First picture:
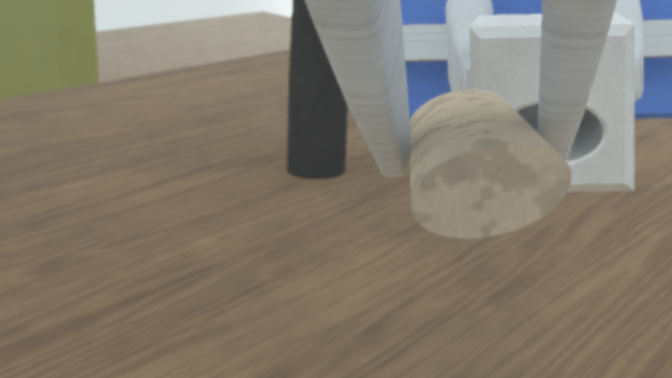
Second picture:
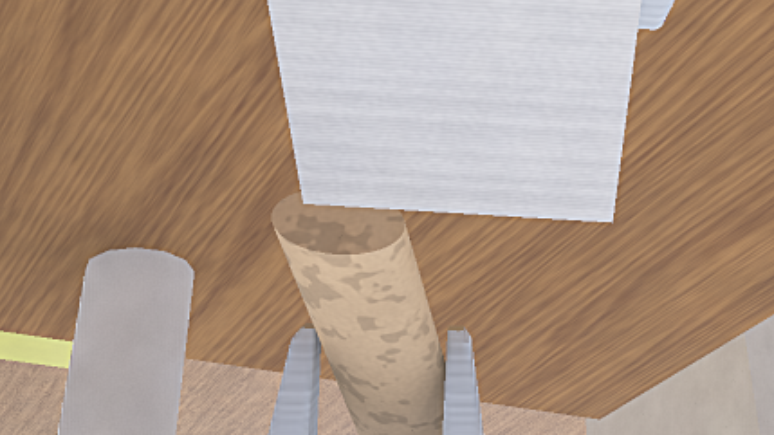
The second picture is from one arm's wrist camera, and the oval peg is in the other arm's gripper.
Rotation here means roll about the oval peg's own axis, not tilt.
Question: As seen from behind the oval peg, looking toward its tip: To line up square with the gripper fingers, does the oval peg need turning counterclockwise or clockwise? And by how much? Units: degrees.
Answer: clockwise, 15.2 degrees
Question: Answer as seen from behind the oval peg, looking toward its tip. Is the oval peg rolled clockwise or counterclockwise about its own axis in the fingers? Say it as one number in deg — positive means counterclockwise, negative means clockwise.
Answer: +15.2
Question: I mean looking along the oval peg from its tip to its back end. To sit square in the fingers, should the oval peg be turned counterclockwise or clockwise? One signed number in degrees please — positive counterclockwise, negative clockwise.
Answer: +15.2
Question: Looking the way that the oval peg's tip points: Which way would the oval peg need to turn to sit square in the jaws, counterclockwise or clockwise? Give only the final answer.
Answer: clockwise
